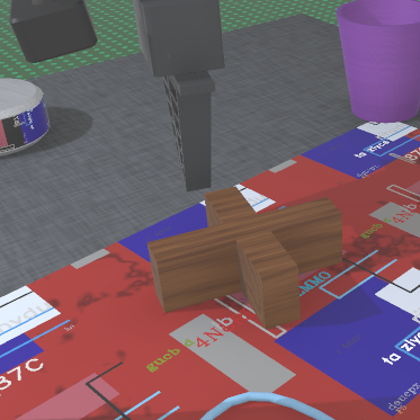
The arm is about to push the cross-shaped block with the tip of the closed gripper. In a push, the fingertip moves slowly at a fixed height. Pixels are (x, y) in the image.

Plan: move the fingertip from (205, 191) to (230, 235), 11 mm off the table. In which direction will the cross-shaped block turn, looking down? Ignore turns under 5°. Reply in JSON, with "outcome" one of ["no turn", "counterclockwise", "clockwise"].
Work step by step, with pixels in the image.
In the image, it goes mostly down.
The center of mass is at (249, 252). Projected to the push's height, it's at (250, 262).
The push's line passes through the center of mass.
Pushing down, through the center of mass, slides it with almost no turn.
Answer: {"outcome": "no turn"}
